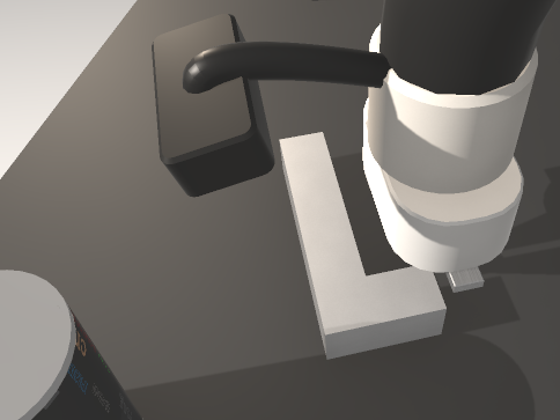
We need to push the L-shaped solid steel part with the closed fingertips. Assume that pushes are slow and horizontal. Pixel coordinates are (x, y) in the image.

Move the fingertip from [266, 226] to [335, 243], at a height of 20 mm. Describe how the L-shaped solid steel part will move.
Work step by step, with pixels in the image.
In the image, it goes mostly right.
The center of mass is at [339, 248]. Projected to the push's height, it's at [339, 243].
The push's line passes through the center of mass.
Pushing right, through the center of mass, slides it with almost no turn.
Answer: It slides along with almost no turn.
